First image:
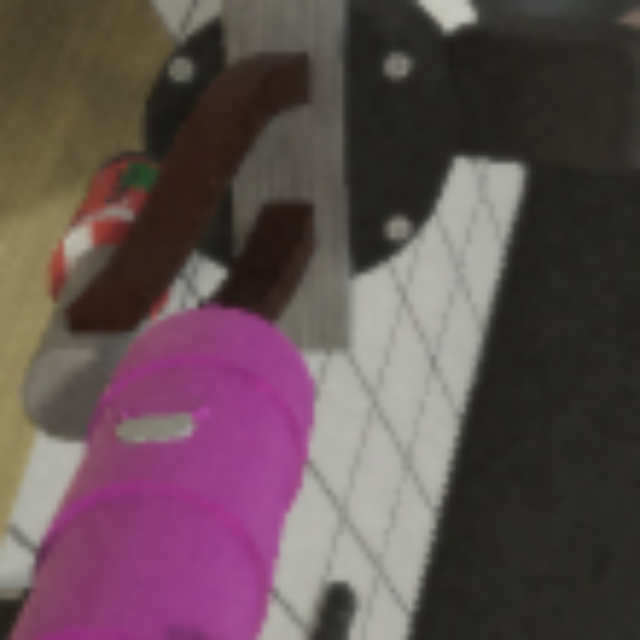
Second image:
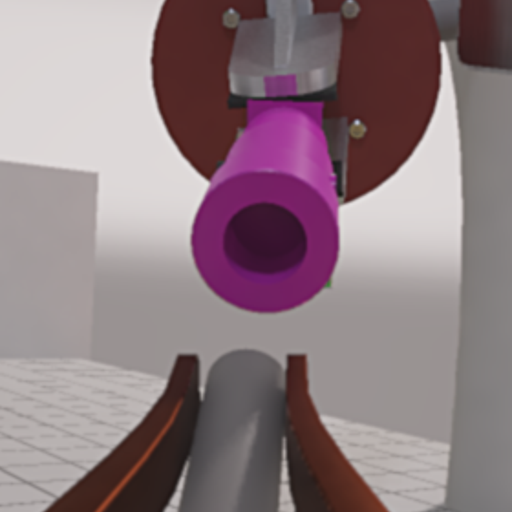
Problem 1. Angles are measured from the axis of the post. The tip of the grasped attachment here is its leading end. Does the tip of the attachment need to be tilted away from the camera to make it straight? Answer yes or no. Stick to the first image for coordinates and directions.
yes
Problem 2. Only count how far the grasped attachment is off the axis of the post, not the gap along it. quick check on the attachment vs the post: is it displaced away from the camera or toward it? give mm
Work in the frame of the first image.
toward the camera, 7 mm
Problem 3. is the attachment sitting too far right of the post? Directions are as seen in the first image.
yes
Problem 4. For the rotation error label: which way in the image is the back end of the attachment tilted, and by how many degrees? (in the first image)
Left, 5°
